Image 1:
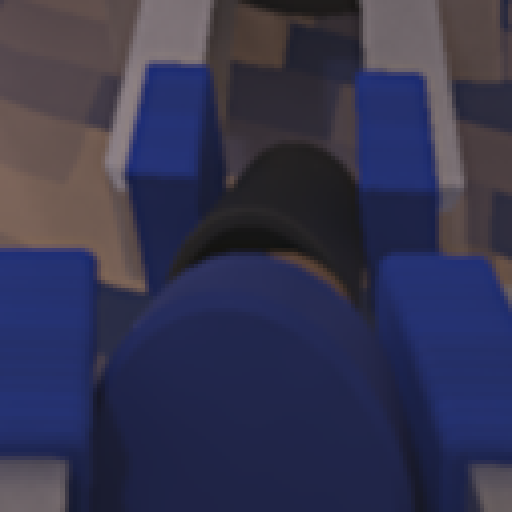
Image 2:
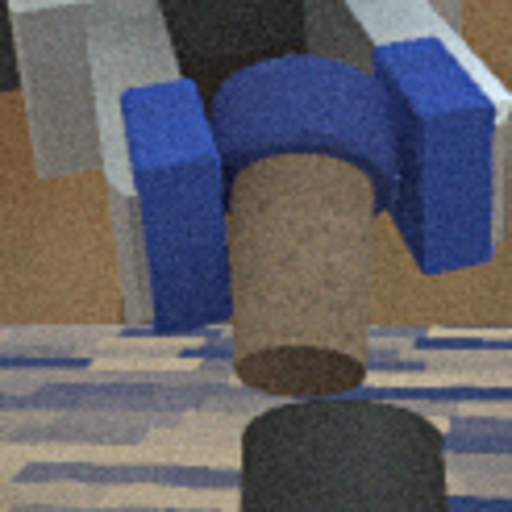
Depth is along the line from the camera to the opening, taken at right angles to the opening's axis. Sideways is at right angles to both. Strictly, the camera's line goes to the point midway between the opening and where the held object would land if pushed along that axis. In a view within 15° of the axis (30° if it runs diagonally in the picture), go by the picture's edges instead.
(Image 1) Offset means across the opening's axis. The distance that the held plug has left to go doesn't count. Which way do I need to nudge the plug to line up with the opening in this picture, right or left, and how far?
Left, 3.9 mm
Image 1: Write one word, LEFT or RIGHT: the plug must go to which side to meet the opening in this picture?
LEFT
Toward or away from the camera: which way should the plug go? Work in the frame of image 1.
Away from the camera
